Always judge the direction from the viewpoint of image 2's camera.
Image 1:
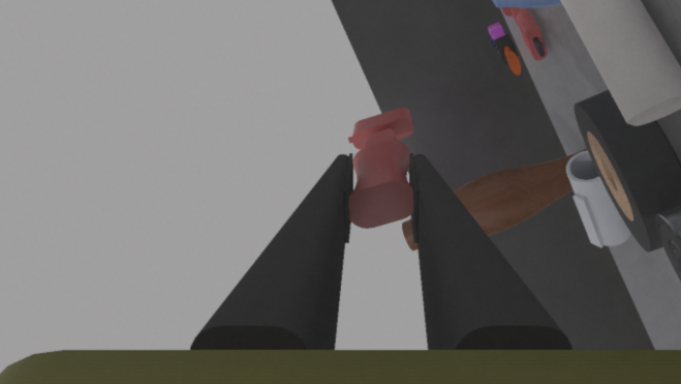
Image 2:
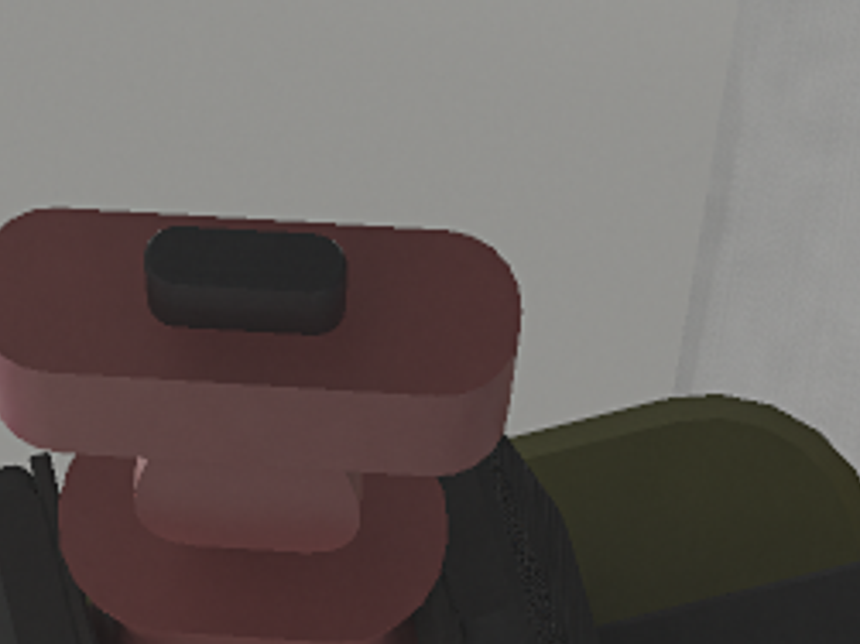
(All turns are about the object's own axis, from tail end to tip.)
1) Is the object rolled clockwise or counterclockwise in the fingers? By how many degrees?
18 deg clockwise
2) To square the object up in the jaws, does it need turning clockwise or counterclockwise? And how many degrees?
18 deg counterclockwise
